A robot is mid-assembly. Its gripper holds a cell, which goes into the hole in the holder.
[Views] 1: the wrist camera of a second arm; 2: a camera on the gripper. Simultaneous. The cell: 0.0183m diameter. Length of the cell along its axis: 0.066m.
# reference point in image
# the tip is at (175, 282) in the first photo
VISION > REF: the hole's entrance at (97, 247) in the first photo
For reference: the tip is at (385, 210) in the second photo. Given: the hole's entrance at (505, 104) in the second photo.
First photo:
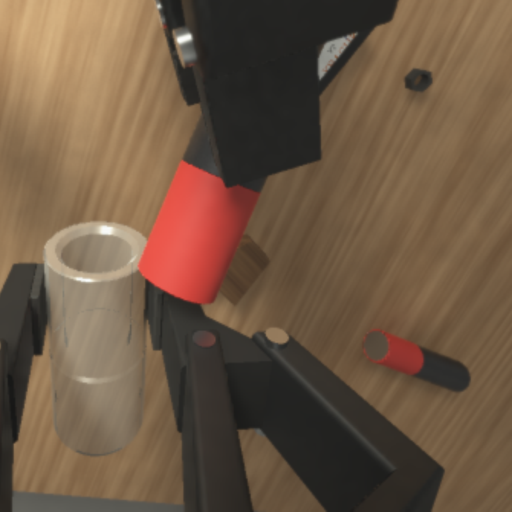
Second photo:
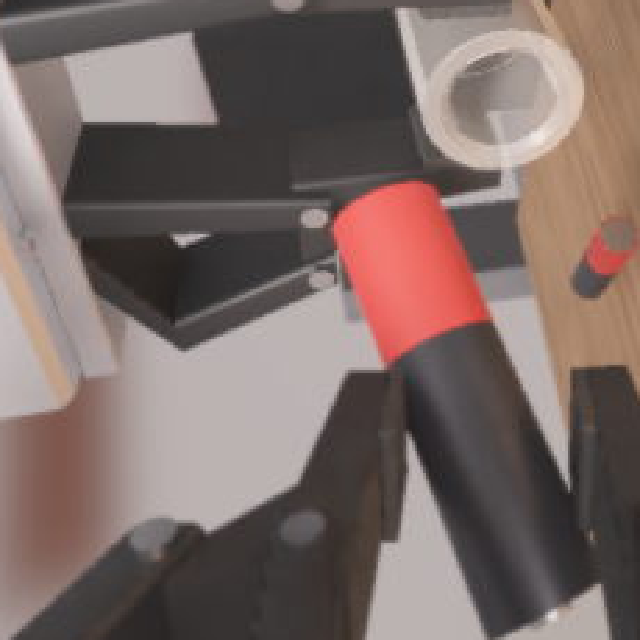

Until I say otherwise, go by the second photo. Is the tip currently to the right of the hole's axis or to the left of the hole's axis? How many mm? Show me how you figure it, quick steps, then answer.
Tip at (385, 210), hole at (505, 104)
Gap along the axis ≈ 3.9 mm
Pushed straight in, it lands at (383, 196)
Its miss has a component of 141.7 px to the left
Scale that way ≈ 5.91 px/mm
Offset = 141.7 / 5.91 = 24.0 mm
Answer: left, 24.0 mm
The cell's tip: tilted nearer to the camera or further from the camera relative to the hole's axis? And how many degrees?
nearer, 25 degrees
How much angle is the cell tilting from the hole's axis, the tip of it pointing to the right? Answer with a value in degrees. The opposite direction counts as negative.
-9
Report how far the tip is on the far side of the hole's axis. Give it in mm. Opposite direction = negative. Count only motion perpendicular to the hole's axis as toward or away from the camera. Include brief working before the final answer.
The second photo: tip at (385, 210), hole at (505, 104)
The first photo: tip at (175, 282), hole at (97, 247)
Let g be the gap along the axis, d the offset away from the second photo's camera, and s the offset to the right in the second photo
s ≈ -24.0 mm
In the second photo it looks 9.3 mm out along the axis: 0.59 g + 0.8 d + 0.12 s = 9.3
In the first photo it looks -8.0 mm out along the axis: 0.84 g + 0.11 d + 0.53 s = -8.0
Solving: g = 4.0 mm, d = 12.3 mm
Answer: 12.3
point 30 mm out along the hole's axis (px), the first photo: (96, 140)
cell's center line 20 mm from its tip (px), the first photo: (210, 199)
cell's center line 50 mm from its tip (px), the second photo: (504, 502)
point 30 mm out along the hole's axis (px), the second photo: (552, 222)
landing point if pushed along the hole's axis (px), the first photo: (174, 297)
